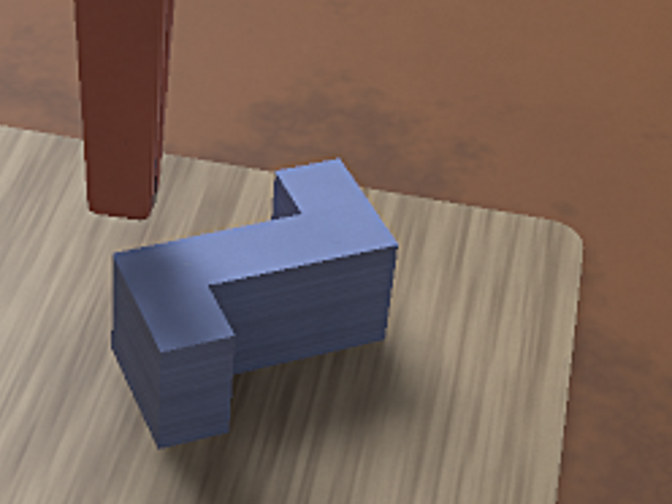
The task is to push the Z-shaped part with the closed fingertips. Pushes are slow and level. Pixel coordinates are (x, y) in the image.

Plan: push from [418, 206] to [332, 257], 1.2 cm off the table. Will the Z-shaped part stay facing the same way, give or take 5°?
Yes.
